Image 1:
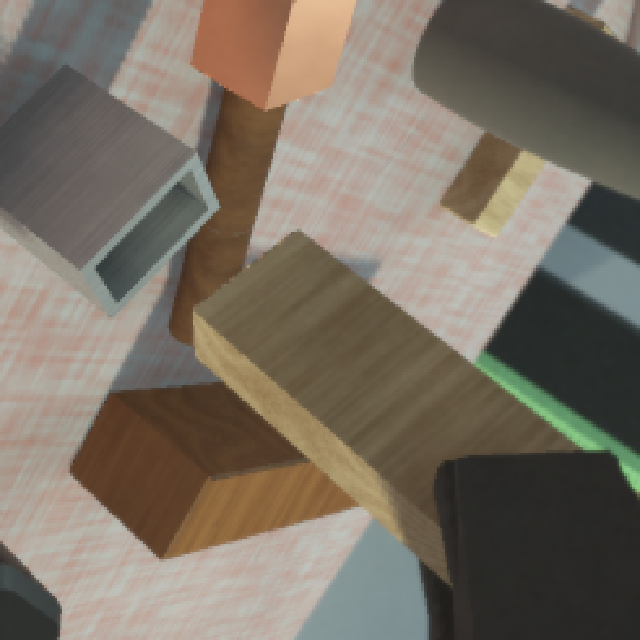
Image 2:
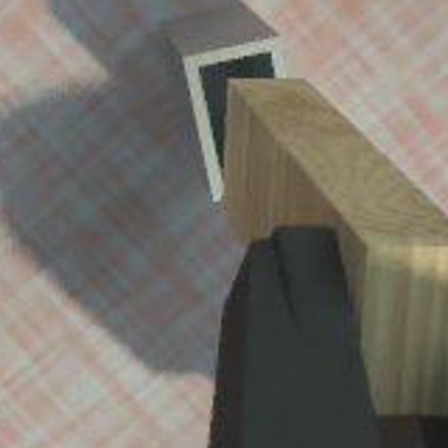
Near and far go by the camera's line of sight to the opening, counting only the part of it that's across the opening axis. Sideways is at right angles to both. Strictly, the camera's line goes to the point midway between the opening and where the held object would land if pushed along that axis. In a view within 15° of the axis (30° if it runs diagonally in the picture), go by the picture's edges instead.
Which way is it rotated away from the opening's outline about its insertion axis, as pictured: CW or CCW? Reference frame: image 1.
CW
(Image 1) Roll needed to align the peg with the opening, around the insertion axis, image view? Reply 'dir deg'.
ccw 14
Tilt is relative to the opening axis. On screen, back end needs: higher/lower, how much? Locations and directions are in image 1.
Higher, 3°
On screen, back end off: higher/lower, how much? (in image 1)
Lower, 3°
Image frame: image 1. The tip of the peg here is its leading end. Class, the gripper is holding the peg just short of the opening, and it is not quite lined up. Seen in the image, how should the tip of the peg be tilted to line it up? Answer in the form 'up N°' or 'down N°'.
down 3°
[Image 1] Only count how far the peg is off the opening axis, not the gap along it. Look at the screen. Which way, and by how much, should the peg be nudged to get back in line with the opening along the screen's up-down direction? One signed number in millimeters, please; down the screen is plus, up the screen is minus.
+1 mm
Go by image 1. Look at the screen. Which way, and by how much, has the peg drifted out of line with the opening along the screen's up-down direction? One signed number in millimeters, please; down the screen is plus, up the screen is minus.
-1 mm
